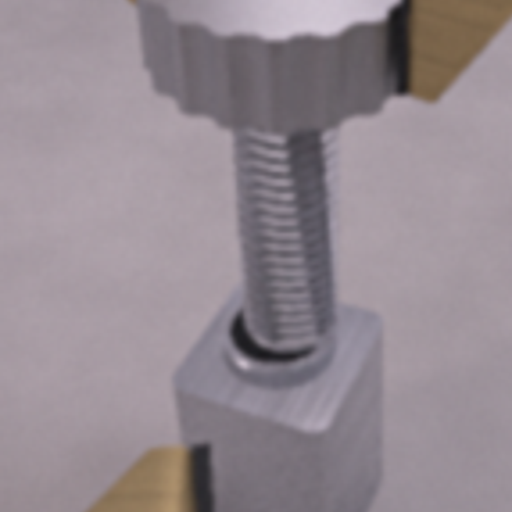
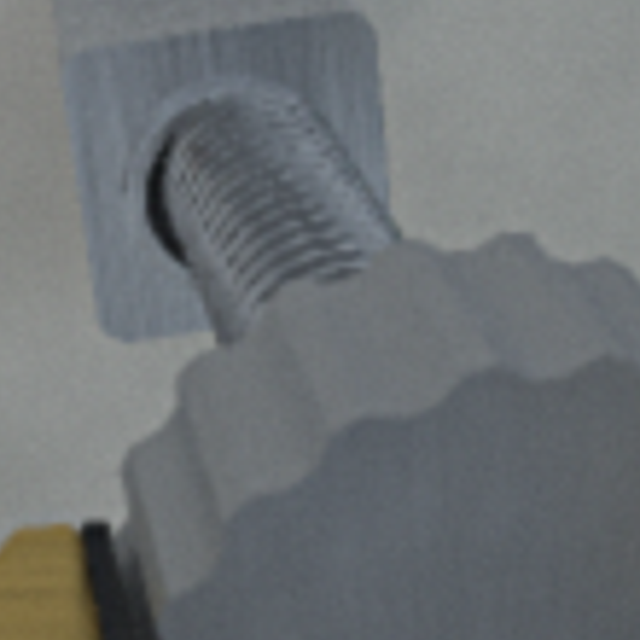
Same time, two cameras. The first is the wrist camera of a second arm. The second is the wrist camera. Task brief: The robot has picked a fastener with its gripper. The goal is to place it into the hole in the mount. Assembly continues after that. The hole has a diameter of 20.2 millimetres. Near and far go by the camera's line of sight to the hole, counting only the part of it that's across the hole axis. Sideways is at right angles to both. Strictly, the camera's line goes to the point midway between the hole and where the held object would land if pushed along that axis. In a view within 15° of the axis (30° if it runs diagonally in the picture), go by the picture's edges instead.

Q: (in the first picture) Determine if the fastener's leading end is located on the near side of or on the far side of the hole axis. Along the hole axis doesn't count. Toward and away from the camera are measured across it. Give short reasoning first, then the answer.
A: The first picture: tip at (291, 319), hole at (277, 328)
The second picture: tip at (251, 171), hole at (236, 194)
Let g be the gap along the axis, d the offset away from the first picture's camera, and s the offset to the right in the first picture
s ≈ 2.9 mm
In the first picture it looks 1.7 mm out along the axis: 0.72 g + 0.69 d - 0.01 s = 1.7
In the second picture it looks -1.8 mm out along the axis: 0.4 g - 0.89 d - 0.23 s = -1.8
Solving: g = 0.8 mm, d = 1.6 mm
Answer: far side
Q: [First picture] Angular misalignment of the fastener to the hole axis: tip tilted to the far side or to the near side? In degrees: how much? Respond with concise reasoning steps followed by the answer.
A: If it were straight, the fastener would be seen about 47° from end-on
It's seen about 43° from end-on
Its tail end leans 47 - 43 = 4° to the near side, so its tip points to the far side
Answer: far side, 4°
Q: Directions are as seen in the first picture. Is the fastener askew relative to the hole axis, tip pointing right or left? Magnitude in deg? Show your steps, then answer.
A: Tip at (291, 319)
50 mm back along its center line: (285, 128)
If it were straight, that would be at (278, 118)
The difference has a component of 6.5 px right
At about 5.48 px/mm, that's 6.5 / 5.48 = 1.2 mm
Its tail end leans asin(1.2 / 50) = 1° that way, so its tip points left
Answer: left, 1°
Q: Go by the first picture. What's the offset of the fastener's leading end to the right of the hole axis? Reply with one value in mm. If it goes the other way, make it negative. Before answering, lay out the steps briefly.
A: Tip at (291, 319), hole at (277, 328)
Gap along the axis ≈ 0.7 mm
Pushed straight in, it lands at (291, 322)
Its miss has a component of 13.7 px right
Scale that way ≈ 4.79 px/mm
Offset = 13.7 / 4.79 = 2.9 mm
Answer: 2.9
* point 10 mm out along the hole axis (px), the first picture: (275, 292)
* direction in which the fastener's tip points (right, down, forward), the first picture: [0.03, 0.80, 0.60]
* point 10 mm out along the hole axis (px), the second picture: (249, 230)
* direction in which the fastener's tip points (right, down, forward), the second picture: [-0.09, -0.33, 0.94]
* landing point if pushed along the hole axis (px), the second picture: (250, 168)
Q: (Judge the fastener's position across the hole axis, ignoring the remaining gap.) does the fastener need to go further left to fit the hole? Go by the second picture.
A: yes
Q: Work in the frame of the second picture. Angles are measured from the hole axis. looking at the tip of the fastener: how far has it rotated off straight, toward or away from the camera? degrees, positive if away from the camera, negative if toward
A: -3°
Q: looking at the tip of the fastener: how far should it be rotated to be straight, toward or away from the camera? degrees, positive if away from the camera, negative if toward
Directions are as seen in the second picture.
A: +3°
